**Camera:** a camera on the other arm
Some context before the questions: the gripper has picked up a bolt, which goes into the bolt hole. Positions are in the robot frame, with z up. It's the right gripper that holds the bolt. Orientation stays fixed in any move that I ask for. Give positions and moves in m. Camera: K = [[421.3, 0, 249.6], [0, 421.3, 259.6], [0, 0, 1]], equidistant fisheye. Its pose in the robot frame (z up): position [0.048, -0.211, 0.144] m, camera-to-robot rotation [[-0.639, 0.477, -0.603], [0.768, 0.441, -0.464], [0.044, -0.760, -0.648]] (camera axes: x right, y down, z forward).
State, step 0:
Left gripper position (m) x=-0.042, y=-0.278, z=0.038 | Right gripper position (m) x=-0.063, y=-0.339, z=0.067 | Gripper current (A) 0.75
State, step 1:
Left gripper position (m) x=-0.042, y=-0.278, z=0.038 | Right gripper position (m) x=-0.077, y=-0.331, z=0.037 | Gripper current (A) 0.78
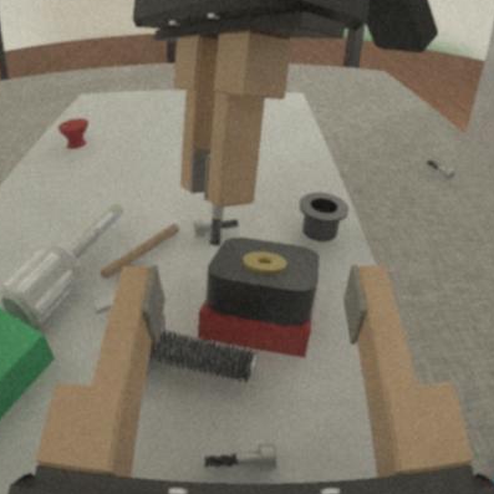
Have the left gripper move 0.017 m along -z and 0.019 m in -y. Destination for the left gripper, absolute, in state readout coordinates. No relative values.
x=-0.042, y=-0.297, z=0.021
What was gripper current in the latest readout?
0.78 A
